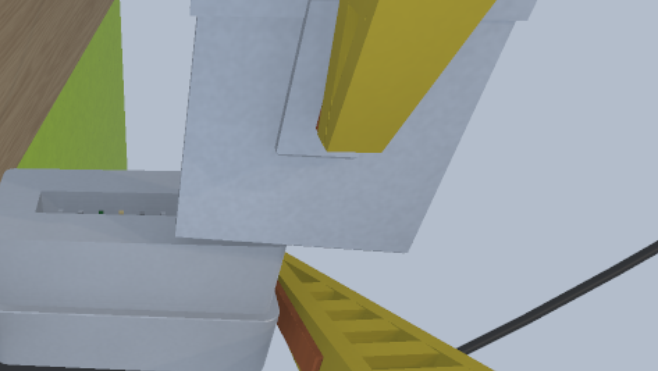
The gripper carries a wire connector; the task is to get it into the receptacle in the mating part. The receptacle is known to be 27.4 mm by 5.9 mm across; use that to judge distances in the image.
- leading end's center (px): (285, 233)
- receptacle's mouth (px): (132, 203)
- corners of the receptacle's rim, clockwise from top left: (41, 190), (226, 194), (231, 217), (35, 212)
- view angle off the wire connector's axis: 56°
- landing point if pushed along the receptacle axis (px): (280, 250)
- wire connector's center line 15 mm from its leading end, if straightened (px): (316, 117)
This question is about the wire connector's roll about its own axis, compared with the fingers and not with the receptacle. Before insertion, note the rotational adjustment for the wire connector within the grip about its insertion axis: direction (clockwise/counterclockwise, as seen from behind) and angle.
Counterclockwise, 4°
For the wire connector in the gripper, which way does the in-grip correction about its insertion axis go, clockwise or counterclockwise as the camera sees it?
counterclockwise
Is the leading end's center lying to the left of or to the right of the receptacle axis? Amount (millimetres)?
right, 20.4 mm
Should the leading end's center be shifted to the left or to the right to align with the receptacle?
left
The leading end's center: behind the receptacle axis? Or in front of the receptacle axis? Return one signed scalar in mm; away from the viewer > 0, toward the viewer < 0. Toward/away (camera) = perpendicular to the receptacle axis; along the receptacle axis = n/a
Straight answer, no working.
-7.2
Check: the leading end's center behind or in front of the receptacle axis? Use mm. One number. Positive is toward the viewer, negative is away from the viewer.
7.2
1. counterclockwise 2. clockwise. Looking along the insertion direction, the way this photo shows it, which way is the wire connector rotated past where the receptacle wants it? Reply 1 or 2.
2
